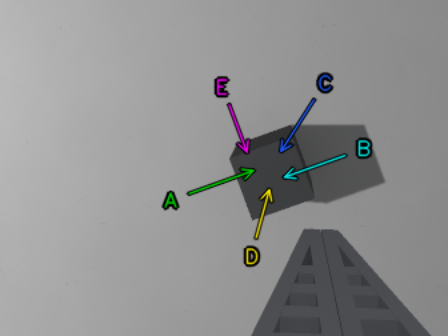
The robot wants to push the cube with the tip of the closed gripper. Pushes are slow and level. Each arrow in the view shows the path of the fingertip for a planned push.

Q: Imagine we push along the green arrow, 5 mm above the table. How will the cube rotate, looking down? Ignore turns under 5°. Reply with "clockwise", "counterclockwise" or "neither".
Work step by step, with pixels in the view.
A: The push goes from (188, 193) to (253, 170).
In the view, it goes mostly right.
The center of mass is at (272, 169). Projected to the push's height, it's at (273, 163).
The push's line passes through the center of mass.
Pushing right, through the center of mass, slides it with almost no turn.
Answer: neither
